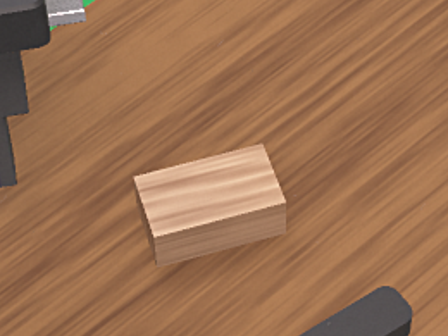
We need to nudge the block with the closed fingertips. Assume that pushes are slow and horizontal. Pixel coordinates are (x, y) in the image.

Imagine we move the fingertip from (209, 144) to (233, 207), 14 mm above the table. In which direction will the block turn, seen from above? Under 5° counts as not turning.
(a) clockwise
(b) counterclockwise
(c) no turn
a

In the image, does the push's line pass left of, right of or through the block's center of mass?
Right of it

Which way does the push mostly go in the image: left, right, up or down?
down
